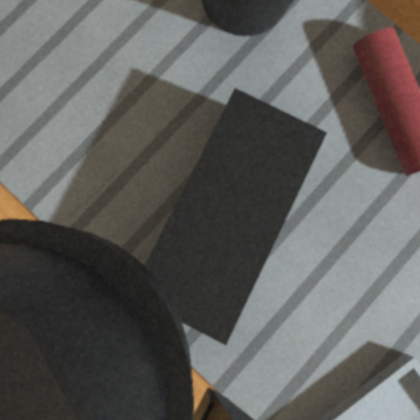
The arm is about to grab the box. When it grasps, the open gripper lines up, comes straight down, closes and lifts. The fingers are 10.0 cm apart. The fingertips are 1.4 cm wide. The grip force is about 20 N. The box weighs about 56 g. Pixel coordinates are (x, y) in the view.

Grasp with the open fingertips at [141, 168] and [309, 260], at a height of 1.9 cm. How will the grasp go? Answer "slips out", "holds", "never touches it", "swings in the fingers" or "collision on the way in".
holds
